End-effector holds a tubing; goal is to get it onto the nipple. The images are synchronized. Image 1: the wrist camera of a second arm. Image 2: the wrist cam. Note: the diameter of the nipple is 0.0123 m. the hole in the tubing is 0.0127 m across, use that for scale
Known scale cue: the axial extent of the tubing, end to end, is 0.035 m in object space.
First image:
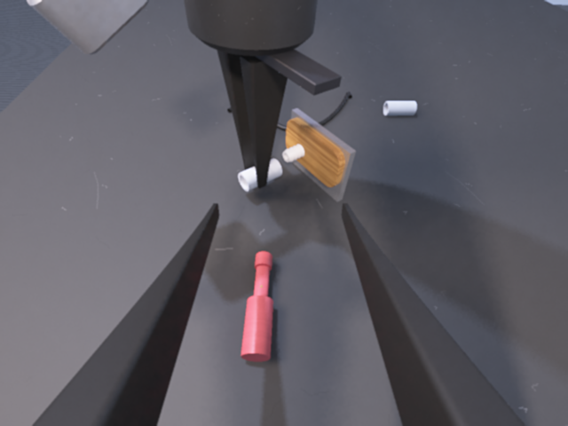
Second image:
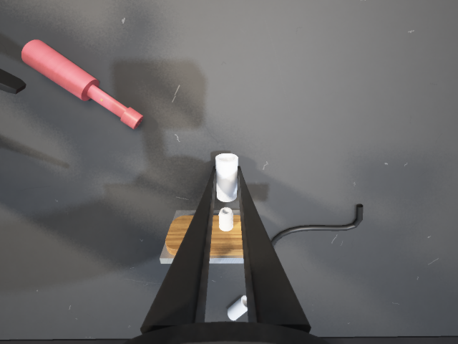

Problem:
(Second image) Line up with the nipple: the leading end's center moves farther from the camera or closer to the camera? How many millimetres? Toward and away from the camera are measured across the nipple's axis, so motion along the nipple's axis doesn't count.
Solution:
closer, 8 mm
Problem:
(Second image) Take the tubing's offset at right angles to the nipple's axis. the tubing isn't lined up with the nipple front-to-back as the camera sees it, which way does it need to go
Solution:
forward, toward the camera
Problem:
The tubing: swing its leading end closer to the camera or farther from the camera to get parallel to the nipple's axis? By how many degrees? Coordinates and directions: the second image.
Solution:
0 degrees
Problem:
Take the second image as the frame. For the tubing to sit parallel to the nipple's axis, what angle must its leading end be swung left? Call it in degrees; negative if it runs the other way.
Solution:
0
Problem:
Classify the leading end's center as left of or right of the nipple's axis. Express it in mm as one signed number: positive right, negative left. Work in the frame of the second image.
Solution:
1
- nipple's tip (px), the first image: (285, 156)
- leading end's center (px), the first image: (276, 167)
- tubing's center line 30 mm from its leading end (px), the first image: (248, 179)
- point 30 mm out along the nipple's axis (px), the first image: (257, 169)
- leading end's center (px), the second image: (226, 196)
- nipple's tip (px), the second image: (226, 211)
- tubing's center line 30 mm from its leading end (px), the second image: (226, 163)
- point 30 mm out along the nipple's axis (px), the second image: (225, 179)
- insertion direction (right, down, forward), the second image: [0.00, 0.87, 0.49]
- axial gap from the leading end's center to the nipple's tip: 9 mm
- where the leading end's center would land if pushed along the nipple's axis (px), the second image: (226, 204)
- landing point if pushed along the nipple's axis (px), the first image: (284, 163)
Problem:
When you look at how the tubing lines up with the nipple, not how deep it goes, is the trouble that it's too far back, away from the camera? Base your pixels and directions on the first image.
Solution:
Yes
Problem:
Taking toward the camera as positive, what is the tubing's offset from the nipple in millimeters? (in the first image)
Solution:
-6 mm
